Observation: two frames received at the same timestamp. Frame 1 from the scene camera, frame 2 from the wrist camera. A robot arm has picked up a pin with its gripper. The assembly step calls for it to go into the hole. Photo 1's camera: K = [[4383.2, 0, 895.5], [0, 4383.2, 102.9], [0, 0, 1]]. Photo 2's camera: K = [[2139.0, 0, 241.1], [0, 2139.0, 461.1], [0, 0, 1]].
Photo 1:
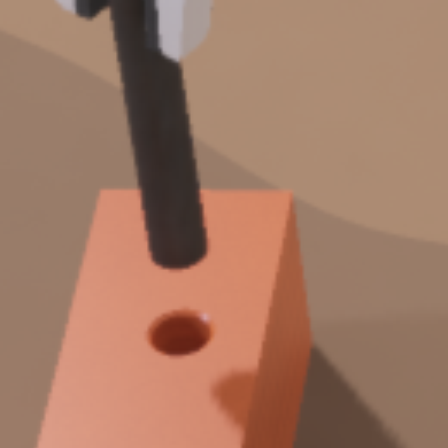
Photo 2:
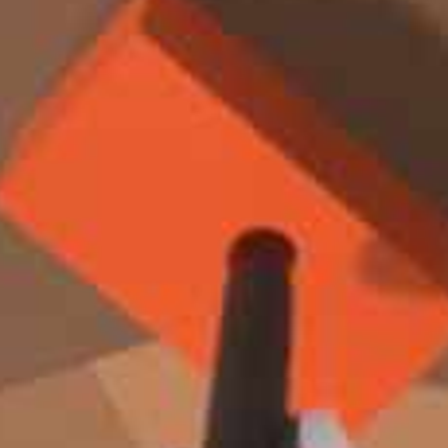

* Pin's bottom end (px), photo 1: (179, 249)
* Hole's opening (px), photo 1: (180, 332)
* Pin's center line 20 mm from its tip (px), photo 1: (157, 109)
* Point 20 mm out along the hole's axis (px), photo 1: (159, 196)
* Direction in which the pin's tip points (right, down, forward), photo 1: [0.01, 0.76, 0.65]
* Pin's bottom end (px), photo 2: (259, 292)
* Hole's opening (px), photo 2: (264, 262)
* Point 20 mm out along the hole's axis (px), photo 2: (256, 344)
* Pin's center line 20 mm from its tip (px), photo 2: (250, 383)
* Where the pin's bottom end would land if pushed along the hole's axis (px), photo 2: (263, 248)
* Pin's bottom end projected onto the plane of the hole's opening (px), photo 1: (191, 326)
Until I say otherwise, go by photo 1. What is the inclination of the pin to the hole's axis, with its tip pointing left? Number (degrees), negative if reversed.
0
